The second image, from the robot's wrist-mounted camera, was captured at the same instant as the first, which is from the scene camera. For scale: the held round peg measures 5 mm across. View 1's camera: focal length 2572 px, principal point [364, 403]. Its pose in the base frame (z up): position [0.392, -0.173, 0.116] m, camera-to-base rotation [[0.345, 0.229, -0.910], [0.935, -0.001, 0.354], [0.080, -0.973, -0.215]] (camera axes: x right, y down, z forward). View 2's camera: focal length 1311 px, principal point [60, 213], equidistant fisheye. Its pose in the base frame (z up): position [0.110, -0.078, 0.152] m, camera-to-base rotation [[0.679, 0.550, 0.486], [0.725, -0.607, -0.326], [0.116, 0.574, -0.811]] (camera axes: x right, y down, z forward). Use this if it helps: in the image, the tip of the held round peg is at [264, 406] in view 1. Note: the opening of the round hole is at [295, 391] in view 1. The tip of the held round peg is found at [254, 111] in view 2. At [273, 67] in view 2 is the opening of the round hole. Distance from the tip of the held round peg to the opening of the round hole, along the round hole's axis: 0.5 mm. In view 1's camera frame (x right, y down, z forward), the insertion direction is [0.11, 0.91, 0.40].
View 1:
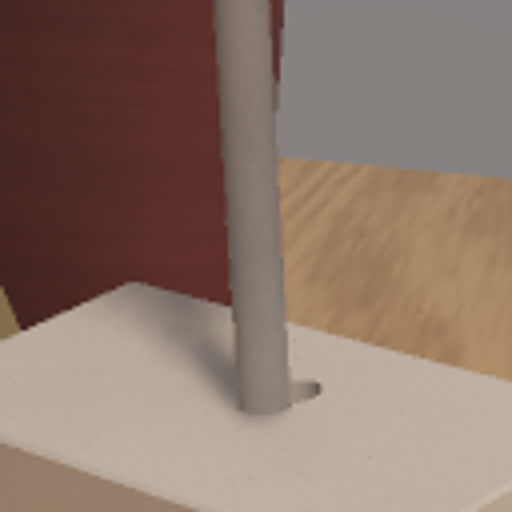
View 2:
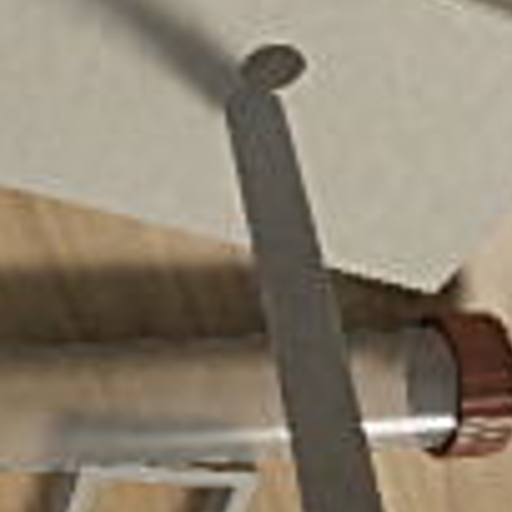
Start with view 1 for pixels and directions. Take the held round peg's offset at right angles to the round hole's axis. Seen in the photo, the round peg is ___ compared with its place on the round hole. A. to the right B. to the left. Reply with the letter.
B

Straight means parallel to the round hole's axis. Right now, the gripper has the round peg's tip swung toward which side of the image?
Left

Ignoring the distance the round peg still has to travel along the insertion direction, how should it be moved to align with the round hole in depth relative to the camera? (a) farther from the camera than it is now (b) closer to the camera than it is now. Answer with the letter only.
a

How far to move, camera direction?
4 mm away from the camera.

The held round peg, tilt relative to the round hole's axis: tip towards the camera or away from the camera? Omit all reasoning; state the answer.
Towards

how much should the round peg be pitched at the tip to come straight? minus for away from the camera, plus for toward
-6°
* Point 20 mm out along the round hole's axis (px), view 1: [269, 193]
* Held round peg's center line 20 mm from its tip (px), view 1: [252, 198]
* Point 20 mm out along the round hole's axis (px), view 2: [307, 262]
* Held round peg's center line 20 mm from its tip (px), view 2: [294, 283]
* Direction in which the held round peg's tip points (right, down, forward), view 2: [-0.04, -0.68, 0.73]
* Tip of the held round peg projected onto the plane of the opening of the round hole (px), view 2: [253, 107]
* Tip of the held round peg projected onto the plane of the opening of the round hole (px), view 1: [265, 411]

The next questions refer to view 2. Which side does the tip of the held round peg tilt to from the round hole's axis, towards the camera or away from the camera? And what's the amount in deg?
7° away

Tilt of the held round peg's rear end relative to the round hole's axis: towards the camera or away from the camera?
Towards
